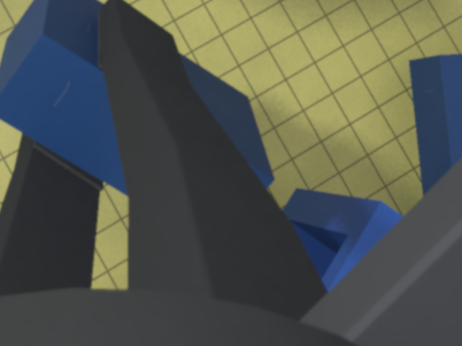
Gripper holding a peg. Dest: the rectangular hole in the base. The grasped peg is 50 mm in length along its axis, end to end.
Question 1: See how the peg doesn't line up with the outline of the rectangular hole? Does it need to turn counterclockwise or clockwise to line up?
counterclockwise
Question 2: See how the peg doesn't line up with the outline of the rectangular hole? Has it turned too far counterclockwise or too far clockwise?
clockwise
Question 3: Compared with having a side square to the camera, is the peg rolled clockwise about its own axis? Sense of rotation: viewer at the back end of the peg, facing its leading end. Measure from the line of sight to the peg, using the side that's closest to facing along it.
Yes
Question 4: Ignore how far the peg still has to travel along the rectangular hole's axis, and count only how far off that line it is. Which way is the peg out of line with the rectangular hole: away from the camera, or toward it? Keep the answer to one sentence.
It is out of line toward the camera.
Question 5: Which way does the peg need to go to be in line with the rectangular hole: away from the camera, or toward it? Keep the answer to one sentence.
It needs to go away from the camera.
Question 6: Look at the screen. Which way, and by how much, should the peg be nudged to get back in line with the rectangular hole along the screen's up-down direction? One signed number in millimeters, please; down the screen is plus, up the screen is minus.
+9.3 mm
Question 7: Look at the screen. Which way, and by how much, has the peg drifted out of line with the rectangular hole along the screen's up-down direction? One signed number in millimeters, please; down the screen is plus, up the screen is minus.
-9.3 mm
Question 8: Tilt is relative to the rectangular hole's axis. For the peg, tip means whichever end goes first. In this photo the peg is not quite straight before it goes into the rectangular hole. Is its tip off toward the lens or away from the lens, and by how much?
Away from the lens, 9°
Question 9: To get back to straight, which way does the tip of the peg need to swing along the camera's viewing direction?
Toward the camera
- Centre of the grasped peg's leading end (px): (233, 167)
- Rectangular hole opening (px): (291, 265)
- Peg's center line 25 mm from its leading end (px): (130, 103)
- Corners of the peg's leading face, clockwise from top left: (248, 96), (275, 179), (215, 249), (198, 157)
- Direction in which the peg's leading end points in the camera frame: [0.83, 0.53, 0.18]
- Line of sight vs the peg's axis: 68°
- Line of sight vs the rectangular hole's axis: 71°
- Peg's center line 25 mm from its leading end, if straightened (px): (131, 95)
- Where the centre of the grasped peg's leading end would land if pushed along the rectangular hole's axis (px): (322, 230)
